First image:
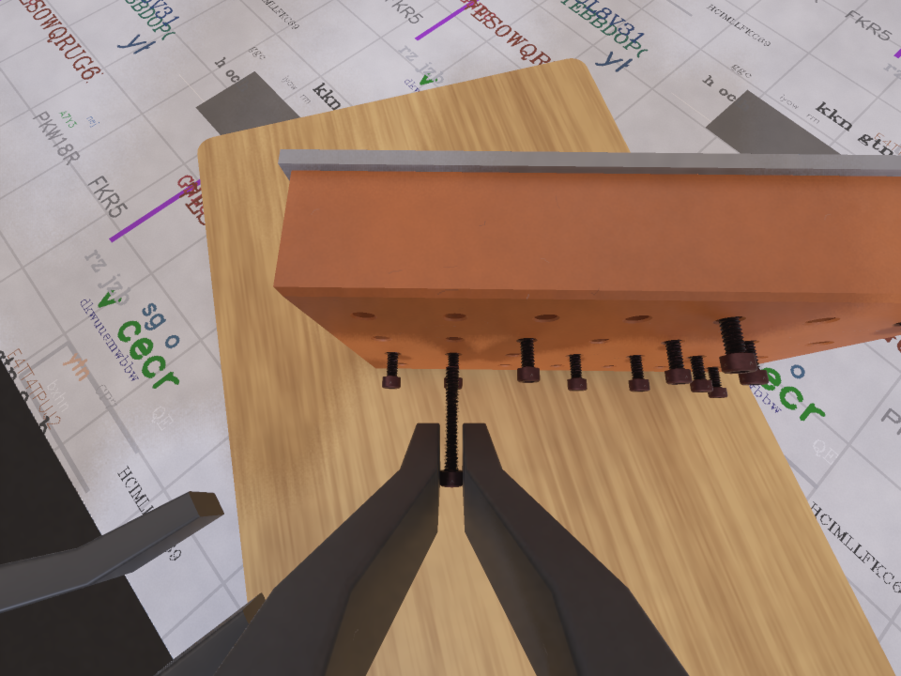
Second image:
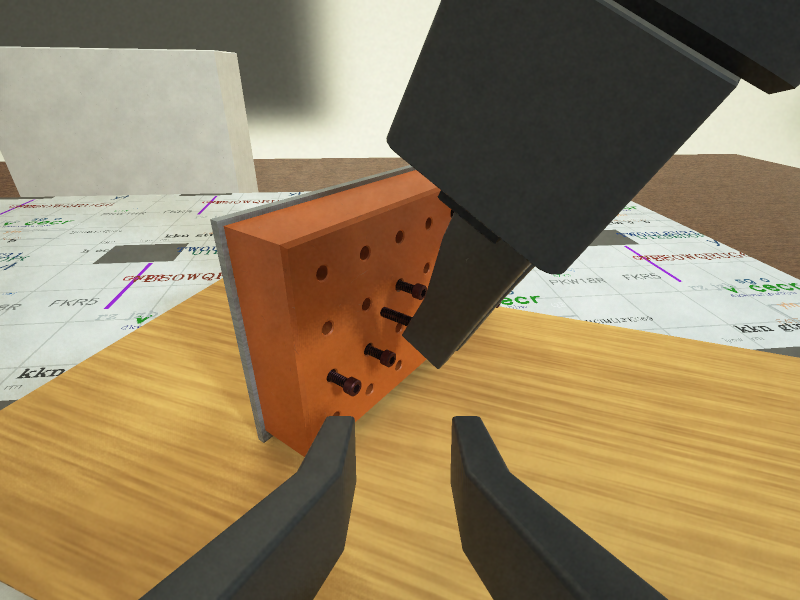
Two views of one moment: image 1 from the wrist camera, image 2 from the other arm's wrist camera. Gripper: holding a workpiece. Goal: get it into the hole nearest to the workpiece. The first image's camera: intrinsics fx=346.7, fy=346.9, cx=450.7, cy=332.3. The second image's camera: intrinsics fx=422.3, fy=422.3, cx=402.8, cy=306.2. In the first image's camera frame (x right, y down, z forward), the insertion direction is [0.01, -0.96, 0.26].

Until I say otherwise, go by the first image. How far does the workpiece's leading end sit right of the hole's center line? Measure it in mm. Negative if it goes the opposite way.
0
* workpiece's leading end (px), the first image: [452, 367]
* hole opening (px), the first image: [454, 339]
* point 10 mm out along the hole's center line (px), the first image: [453, 367]
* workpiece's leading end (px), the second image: [383, 311]
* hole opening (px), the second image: [367, 304]
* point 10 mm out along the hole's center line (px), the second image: [383, 311]
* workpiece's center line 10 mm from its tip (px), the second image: [400, 318]
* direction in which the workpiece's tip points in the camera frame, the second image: [-0.81, -0.29, 0.51]
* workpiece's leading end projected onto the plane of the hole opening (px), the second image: [366, 305]
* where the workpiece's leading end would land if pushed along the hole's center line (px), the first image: [452, 339]
